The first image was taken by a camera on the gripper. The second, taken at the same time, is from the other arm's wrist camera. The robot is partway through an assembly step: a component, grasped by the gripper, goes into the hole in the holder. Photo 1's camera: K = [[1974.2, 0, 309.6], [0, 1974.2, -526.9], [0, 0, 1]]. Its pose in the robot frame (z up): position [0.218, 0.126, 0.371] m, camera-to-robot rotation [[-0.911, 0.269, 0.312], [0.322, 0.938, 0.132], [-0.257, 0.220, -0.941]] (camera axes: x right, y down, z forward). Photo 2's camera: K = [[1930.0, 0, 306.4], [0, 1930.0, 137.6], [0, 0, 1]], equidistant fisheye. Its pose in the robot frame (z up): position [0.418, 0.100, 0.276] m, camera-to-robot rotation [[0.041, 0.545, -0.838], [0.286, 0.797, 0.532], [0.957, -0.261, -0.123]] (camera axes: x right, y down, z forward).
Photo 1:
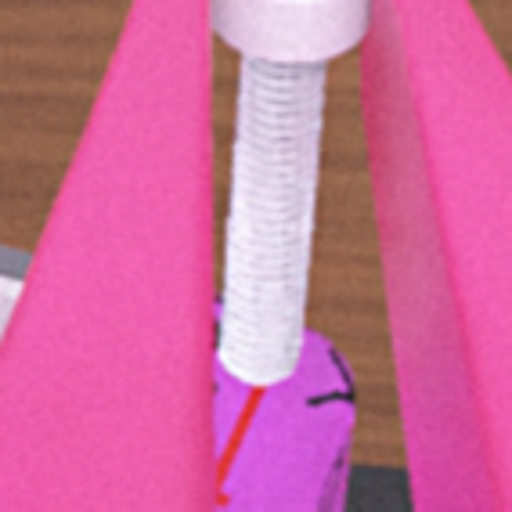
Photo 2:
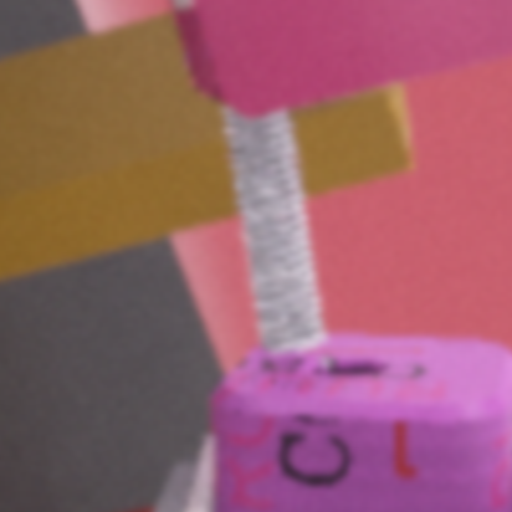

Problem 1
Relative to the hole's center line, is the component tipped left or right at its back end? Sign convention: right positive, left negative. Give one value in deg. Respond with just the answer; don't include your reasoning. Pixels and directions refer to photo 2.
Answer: -9

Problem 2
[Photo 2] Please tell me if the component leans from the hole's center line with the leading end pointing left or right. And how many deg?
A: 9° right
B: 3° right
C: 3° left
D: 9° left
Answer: A

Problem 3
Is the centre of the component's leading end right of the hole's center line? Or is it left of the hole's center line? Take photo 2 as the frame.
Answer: Left

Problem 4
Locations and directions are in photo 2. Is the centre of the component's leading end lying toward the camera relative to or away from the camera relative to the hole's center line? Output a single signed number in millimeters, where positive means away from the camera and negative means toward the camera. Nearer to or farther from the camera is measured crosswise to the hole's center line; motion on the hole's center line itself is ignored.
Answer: 6.3

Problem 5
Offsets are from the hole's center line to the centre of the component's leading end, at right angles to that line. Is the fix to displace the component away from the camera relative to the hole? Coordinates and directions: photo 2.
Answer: No
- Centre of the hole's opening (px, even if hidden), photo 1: [160, 397]
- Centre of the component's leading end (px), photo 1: [259, 354]
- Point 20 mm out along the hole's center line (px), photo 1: [166, 213]
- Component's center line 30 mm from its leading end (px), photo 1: [286, 23]
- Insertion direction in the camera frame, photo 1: [-0.06, 0.86, 0.51]
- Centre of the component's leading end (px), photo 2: [293, 344]
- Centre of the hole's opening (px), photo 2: [346, 366]
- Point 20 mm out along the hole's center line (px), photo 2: [347, 135]
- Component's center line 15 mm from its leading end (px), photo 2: [267, 179]
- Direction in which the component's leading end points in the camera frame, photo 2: [0.15, 0.98, 0.13]
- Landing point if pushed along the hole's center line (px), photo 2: [293, 350]
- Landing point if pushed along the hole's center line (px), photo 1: [259, 359]

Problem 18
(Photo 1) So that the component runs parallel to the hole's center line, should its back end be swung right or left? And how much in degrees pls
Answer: Left, 1°
